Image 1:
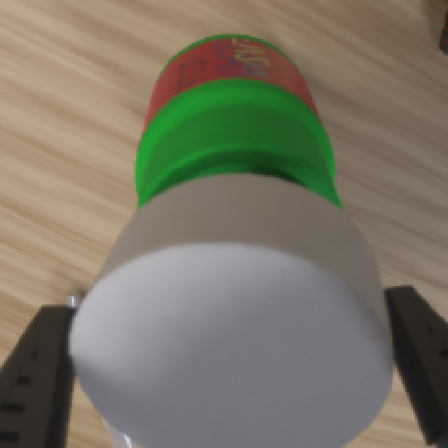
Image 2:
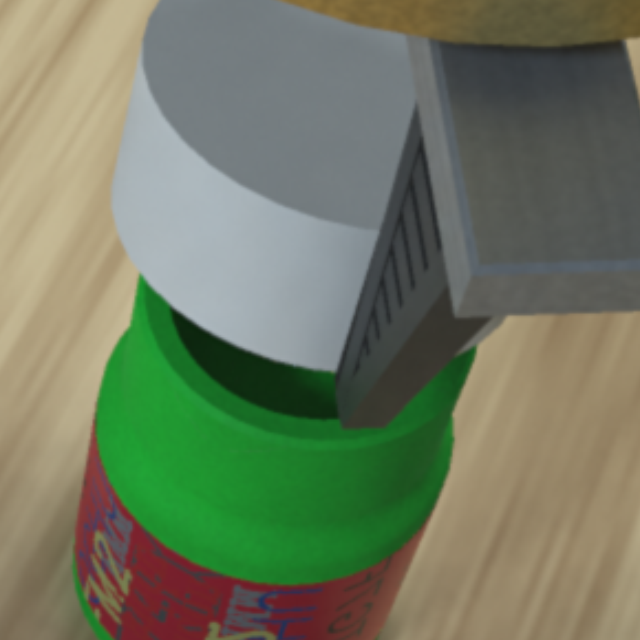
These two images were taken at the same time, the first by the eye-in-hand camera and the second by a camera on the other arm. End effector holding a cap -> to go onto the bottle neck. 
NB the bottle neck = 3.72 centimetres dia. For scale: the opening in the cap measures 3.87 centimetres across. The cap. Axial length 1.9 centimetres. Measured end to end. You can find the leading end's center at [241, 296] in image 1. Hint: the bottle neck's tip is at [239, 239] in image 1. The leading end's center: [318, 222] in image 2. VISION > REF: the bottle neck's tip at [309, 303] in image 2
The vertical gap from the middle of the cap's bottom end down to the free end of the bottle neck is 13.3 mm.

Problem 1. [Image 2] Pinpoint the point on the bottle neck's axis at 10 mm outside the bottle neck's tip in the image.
[326, 244]
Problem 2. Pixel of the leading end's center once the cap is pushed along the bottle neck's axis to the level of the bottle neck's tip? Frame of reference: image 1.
[238, 246]
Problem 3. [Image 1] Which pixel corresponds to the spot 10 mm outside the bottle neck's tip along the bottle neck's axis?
[242, 276]
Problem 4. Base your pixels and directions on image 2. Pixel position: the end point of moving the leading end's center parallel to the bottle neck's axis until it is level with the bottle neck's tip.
[295, 302]
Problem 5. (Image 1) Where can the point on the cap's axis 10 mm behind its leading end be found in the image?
[235, 338]
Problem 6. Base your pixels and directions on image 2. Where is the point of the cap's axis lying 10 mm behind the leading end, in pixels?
[342, 147]
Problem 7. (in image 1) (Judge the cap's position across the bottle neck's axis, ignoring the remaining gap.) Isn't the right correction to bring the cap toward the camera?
Yes
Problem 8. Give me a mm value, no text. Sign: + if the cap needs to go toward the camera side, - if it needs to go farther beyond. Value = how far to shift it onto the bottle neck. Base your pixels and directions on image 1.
1
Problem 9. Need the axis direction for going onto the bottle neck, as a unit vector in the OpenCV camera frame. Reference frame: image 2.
[-0.05, 0.52, 0.85]
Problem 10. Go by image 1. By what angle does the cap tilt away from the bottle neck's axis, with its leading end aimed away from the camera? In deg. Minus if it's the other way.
+5
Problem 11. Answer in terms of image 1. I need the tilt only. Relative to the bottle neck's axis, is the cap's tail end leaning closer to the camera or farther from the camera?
Closer
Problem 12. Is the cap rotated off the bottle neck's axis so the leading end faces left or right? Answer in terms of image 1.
Right
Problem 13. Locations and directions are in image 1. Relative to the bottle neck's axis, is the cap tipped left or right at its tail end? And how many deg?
7 deg left
